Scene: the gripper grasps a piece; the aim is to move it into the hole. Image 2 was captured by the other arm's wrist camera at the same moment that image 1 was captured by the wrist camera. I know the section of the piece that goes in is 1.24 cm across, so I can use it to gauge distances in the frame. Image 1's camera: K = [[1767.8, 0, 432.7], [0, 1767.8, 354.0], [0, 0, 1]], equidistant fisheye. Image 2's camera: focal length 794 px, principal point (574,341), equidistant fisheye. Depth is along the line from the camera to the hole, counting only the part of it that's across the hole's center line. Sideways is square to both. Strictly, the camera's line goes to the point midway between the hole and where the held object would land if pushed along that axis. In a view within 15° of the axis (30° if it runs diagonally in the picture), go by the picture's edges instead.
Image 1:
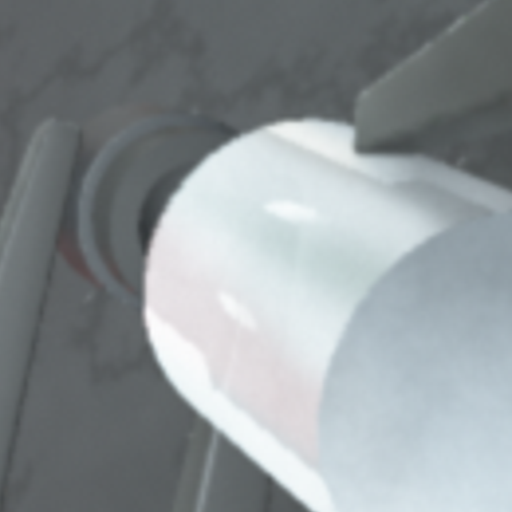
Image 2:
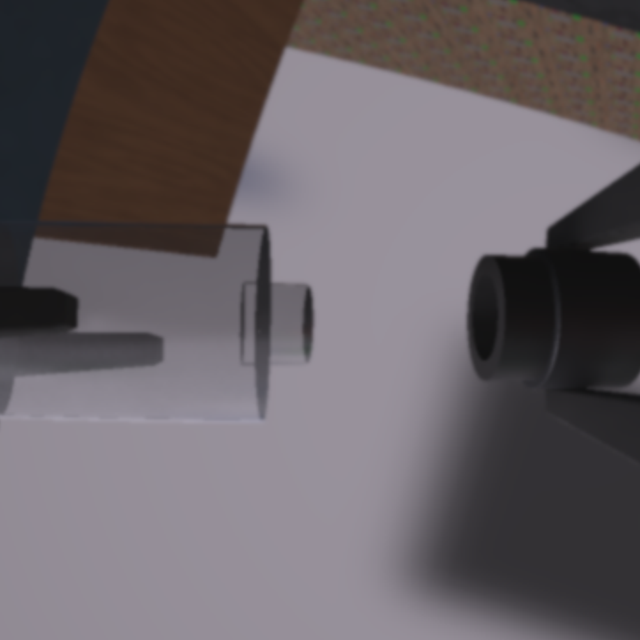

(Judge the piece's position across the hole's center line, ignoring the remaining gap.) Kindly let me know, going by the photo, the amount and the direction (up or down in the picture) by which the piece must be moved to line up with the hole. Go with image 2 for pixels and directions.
Up, 2 mm
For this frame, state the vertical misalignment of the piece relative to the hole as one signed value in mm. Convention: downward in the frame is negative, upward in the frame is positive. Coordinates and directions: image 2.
-2 mm
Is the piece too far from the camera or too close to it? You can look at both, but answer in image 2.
Too close to the camera, by 1 mm.
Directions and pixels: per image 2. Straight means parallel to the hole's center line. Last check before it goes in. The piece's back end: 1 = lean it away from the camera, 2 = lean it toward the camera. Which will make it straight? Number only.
1
